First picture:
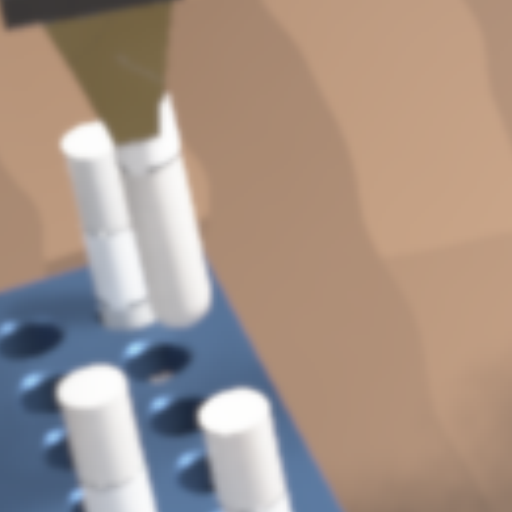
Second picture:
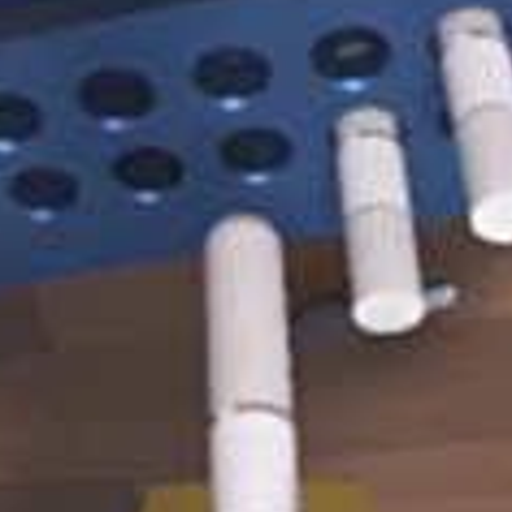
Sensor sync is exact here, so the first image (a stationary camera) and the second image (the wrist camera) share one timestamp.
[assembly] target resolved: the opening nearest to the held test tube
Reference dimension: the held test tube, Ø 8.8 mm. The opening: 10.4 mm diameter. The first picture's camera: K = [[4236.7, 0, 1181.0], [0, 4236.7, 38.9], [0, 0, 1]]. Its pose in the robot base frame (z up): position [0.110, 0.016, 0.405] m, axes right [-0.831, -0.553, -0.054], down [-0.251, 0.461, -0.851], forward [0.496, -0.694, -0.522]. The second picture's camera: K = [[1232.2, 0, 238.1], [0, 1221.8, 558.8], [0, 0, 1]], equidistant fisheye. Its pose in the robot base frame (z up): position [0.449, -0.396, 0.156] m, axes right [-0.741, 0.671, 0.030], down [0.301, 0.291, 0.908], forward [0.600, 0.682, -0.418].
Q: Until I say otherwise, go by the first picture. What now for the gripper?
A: It's lined up and straight, so push it straight in.
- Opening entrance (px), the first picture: [211, 469]
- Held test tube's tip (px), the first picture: [183, 321]
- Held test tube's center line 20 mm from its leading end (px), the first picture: [157, 206]
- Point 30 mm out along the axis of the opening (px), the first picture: [175, 303]
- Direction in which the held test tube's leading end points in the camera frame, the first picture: [0.06, 0.85, 0.53]
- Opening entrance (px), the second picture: [232, 76]
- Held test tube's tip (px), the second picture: [241, 224]
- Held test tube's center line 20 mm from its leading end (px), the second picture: [248, 360]
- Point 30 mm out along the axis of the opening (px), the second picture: [238, 245]
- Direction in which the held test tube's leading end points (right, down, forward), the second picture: [-0.04, -0.91, 0.41]
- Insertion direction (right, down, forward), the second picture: [-0.03, -0.91, 0.42]
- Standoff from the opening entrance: 27.1 mm
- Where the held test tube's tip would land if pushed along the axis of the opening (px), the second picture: [235, 73]
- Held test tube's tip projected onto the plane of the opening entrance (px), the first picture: [215, 470]
